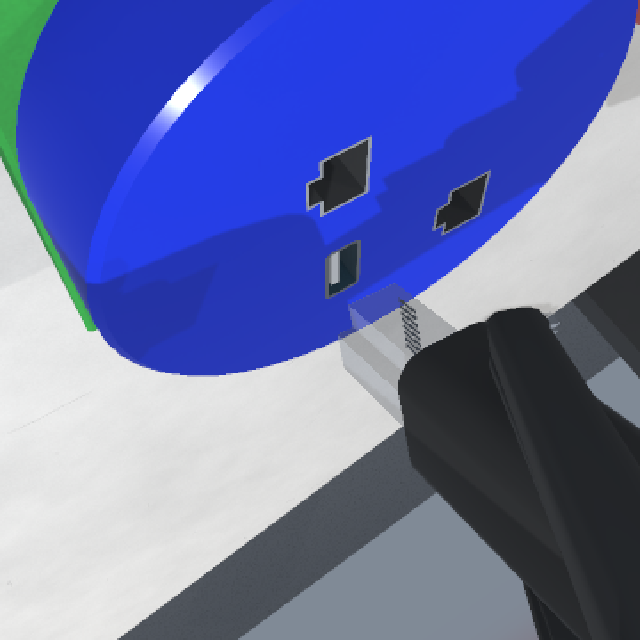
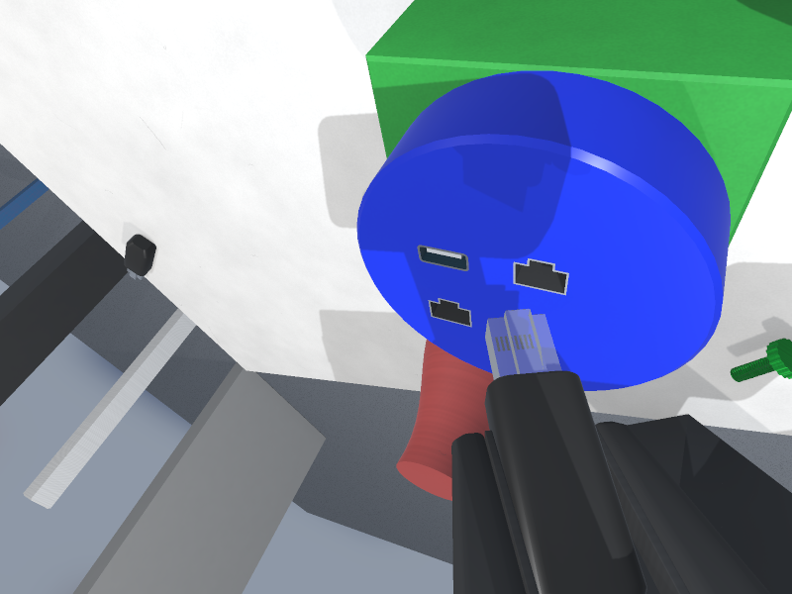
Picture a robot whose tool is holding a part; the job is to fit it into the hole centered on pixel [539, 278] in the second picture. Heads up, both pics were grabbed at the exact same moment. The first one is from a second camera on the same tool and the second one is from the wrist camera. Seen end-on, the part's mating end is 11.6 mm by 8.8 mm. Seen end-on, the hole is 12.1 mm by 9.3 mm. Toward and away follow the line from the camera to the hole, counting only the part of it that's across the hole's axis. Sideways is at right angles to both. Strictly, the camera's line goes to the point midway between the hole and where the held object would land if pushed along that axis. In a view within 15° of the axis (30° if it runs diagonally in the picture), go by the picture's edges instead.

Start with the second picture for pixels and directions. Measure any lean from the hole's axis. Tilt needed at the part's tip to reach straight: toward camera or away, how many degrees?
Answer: Toward, 4°
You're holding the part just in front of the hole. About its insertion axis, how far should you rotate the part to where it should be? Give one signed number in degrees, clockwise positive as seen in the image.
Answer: -6°
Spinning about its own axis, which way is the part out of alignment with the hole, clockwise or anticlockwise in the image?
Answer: It's out clockwise.
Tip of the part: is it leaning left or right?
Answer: Left.
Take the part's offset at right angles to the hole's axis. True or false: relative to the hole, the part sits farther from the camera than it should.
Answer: False
